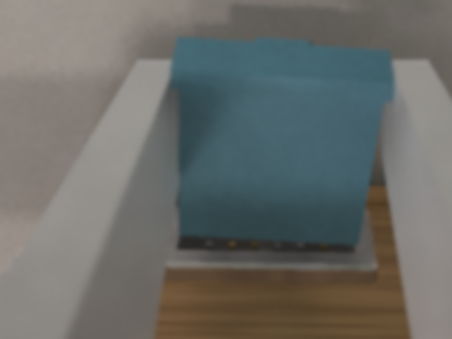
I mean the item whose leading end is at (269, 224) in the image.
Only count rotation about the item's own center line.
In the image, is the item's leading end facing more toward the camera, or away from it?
Away

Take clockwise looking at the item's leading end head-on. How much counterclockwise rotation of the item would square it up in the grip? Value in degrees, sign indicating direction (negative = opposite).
0

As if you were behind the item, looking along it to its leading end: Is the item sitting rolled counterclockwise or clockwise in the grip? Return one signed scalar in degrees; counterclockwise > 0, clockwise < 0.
0
